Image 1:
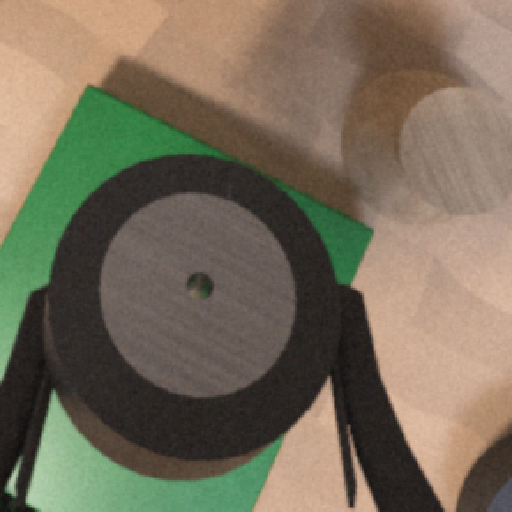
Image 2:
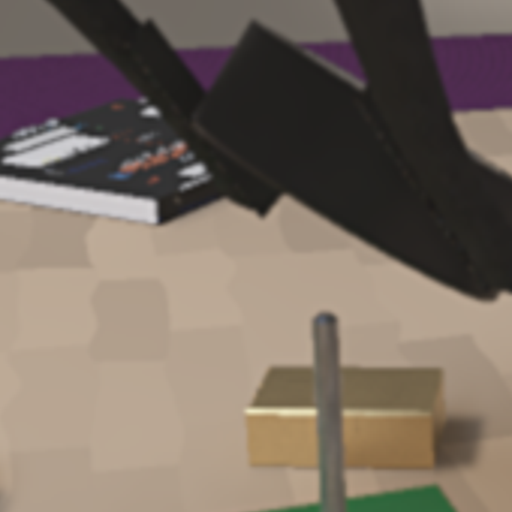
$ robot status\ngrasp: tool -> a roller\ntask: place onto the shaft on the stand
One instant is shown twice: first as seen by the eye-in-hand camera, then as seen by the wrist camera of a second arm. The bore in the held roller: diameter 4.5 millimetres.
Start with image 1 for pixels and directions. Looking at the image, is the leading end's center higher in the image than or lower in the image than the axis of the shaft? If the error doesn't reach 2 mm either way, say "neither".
Higher
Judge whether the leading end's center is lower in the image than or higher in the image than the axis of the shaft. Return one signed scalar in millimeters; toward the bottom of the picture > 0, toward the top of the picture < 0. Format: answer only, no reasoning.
-4.2
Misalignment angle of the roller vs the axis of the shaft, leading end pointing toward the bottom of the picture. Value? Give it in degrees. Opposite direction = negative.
+32
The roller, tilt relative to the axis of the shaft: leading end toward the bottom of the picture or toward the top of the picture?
Down
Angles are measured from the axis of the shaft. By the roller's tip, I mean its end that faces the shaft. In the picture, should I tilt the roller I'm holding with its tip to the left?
No
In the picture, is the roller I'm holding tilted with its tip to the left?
Yes
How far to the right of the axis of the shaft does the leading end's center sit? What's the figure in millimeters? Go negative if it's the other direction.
-0.1
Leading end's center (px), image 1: (182, 319)
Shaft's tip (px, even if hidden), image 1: (187, 325)
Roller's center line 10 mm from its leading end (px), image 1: (193, 299)
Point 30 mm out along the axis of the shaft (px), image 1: (175, 378)
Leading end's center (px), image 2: (344, 212)
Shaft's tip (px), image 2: (324, 313)
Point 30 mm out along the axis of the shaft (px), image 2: (315, 98)
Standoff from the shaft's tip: 13.4 mm
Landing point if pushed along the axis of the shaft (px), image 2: (347, 305)
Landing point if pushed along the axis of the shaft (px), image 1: (186, 301)
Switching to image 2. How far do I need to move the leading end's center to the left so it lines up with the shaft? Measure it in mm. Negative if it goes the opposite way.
+3.2
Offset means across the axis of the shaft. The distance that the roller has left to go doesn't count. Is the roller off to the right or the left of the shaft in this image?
The right
